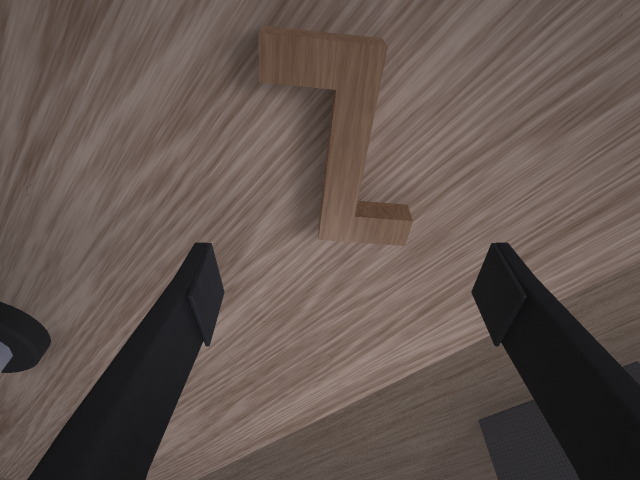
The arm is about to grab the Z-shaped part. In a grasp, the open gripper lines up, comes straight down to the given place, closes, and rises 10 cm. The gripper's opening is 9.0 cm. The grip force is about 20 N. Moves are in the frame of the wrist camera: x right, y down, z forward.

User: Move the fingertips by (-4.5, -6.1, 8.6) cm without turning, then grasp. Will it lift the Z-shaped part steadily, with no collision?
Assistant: No.
